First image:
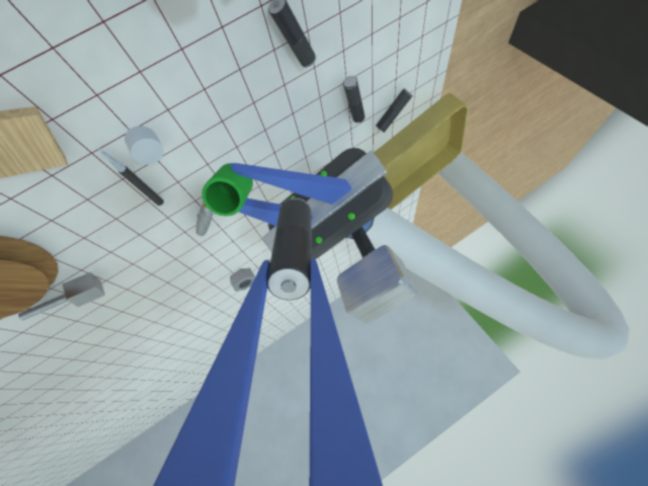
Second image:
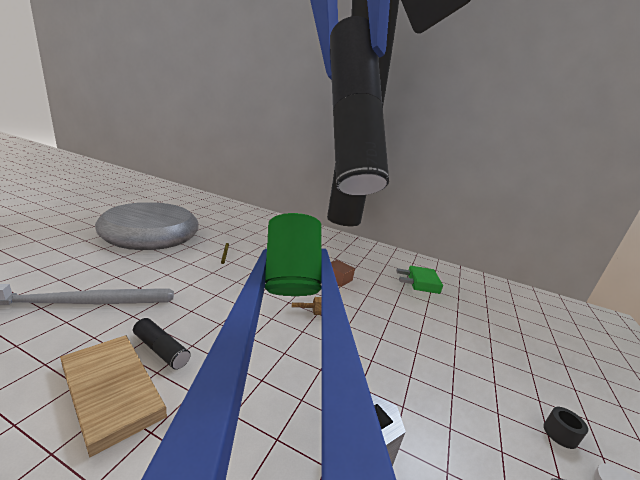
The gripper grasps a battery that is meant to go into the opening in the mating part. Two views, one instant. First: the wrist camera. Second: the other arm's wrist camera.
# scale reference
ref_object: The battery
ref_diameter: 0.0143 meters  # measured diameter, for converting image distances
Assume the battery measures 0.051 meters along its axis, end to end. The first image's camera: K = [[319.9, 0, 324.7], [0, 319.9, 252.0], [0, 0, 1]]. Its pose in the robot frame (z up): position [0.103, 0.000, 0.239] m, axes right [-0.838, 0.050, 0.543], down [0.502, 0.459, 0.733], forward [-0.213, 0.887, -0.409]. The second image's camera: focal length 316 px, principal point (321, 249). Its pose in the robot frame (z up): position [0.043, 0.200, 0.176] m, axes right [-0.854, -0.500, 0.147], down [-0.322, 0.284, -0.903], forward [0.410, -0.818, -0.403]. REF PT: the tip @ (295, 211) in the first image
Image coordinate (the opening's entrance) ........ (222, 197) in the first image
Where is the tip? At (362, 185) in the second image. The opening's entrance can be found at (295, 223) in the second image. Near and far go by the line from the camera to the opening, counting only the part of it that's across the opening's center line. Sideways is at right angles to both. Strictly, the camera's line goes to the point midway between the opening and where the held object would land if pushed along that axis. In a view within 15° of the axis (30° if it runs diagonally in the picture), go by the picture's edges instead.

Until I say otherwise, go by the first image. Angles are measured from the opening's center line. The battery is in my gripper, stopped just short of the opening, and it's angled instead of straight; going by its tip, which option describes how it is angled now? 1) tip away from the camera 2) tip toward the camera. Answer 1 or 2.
2
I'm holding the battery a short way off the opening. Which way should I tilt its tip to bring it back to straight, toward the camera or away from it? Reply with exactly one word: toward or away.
away
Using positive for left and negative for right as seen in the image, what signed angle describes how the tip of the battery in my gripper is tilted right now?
3.0°
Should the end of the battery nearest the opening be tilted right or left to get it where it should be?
right
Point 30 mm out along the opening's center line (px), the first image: (200, 228)
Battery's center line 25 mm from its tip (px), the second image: (357, 106)
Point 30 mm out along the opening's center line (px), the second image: (297, 149)
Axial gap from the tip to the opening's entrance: 0.6 mm
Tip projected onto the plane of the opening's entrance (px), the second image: (362, 187)
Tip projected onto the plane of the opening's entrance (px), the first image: (295, 211)
